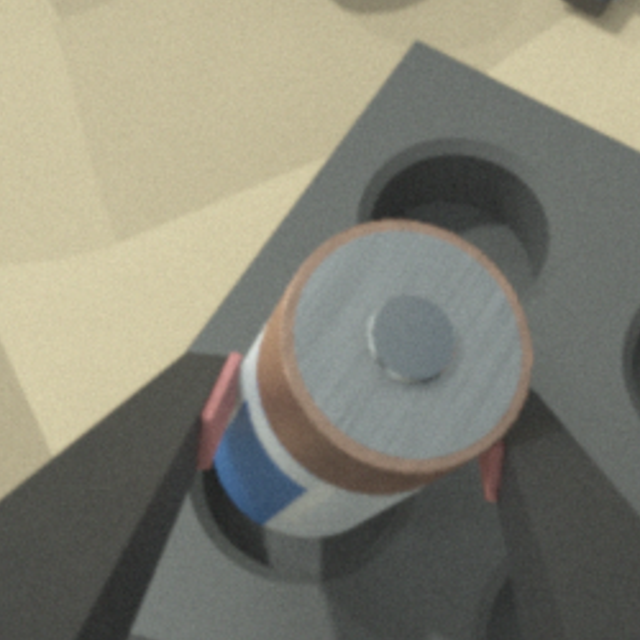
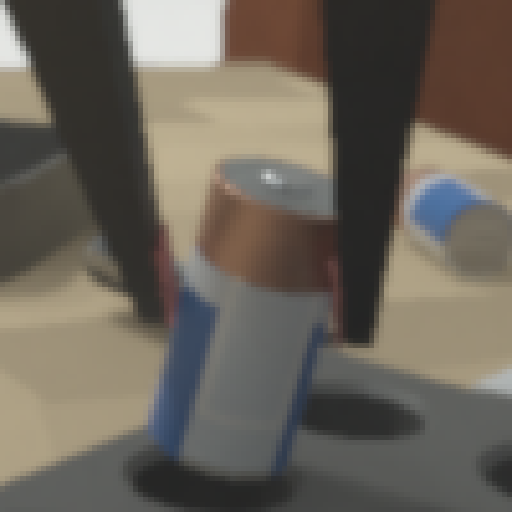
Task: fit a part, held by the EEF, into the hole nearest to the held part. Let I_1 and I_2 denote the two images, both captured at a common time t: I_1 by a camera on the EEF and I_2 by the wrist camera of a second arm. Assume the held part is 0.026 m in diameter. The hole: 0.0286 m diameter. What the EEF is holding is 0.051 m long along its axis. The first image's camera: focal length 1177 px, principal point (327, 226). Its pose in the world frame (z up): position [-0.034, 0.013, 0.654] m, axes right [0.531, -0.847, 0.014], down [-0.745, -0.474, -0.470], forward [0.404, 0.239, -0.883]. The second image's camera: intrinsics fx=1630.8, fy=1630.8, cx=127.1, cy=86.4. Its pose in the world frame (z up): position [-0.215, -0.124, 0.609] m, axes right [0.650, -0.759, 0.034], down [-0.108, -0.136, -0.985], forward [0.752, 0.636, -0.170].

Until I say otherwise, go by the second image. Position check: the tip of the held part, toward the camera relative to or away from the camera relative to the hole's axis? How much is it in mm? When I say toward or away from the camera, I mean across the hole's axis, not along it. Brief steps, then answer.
The second image: tip at (217, 440), hole at (212, 475)
The first image: tip at (306, 441), hole at (302, 466)
Let g be the gap along the axis, d the offset away from the second image's camera, and s the offset to the right in the second image
s ≈ 0.6 mm
In the second image it looks 6.1 mm out along the axis: 0.92 g + 0.39 d = 6.1
In the first image it looks 3.3 mm out along the axis: 0.28 g + 0.96 d + 0.05 s = 3.3
Solving: g = 5.9 mm, d = 1.7 mm
=> Away, 1.7 mm
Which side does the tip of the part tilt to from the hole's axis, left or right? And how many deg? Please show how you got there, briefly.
Tip at (217, 440)
50 mm back along its center line: (288, 184)
If it were straight, that would be at (230, 166)
The difference has a component of 58.4 px right
At about 5.85 px/mm, that's 58.4 / 5.85 = 10.0 mm
Its back end leans asin(10.0 / 50) = 12° that way, so its tip points left
=> Left, 12°
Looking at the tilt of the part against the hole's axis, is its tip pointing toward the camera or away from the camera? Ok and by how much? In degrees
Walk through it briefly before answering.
If it were straight, the part would be seen about 68° from end-on
It's seen about 62° from end-on
Its back end leans 68 - 62 = 6° toward the camera, so its tip points away from the camera
=> Away, 6°
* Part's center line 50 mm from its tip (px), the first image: (409, 340)
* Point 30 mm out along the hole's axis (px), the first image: (301, 393)
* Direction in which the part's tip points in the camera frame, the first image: [-0.22, 0.37, 0.90]
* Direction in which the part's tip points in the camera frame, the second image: [-0.22, 0.93, 0.29]
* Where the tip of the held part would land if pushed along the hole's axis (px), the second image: (216, 471)
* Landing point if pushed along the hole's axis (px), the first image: (306, 454)
